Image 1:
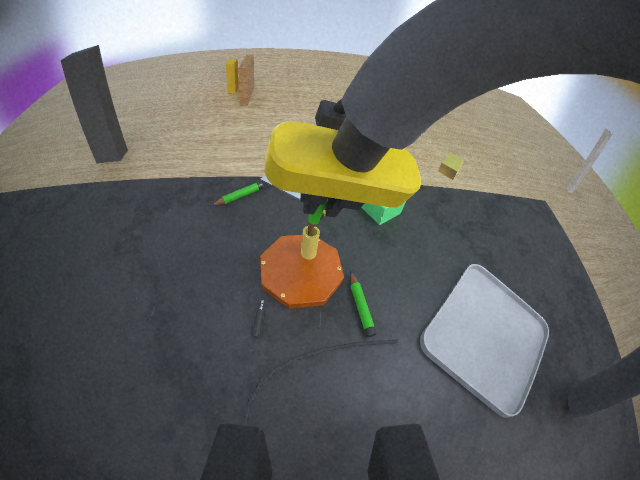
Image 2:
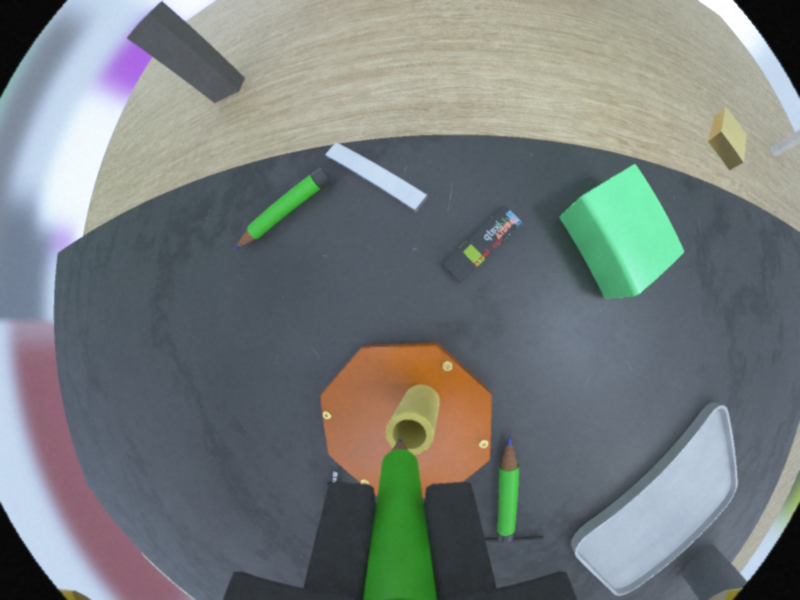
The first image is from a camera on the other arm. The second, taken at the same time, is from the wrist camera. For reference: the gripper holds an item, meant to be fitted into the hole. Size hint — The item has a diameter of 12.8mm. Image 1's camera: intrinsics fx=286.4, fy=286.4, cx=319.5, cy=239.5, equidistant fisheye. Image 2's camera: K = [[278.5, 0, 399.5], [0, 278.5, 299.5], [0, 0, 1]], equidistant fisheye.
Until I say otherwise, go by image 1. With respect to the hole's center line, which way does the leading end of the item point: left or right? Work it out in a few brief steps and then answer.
Leading end at (308, 233)
30 mm back along its center line: (315, 215)
If it were straight, that would be at (310, 216)
The difference has a component of 4.9 px right
At about 0.9 px/mm, that's 4.9 / 0.9 = 5.4 mm
Its tail end leans asin(5.4 / 30) = 10° that way, so its leading end points left
Answer: left
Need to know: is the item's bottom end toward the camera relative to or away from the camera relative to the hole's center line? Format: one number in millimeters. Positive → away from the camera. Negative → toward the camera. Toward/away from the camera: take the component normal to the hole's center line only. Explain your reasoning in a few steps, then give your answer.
Image 1: leading end at (308, 233), hole at (311, 231)
Image 2: leading end at (400, 440), hole at (409, 434)
Let g be the gap along the axis, d the offset away from image 1's camera, and s the offset to the right in image 1
s ≈ -3.3 mm
In image 1 it looks -2.6 mm out along the axis: 0.65 g + 0.76 d + 0.01 s = -2.6
In image 2 it looks 3.7 mm out along the axis: 0.46 g - 0.88 d - 0.12 s = 3.7
Solving: g = 0.3 mm, d = -3.6 mm
Answer: -3.6
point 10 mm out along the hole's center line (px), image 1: (312, 226)
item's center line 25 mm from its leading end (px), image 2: (400, 468)
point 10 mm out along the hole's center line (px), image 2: (404, 445)
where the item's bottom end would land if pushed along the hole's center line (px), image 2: (400, 439)
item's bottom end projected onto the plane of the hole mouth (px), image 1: (308, 233)
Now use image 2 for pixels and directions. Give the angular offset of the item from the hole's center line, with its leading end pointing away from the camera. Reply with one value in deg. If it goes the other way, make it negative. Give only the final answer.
6
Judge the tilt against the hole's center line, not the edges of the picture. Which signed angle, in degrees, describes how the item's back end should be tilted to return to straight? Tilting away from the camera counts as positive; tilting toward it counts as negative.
+6°
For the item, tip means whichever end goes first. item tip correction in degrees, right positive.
10
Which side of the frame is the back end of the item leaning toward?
Right
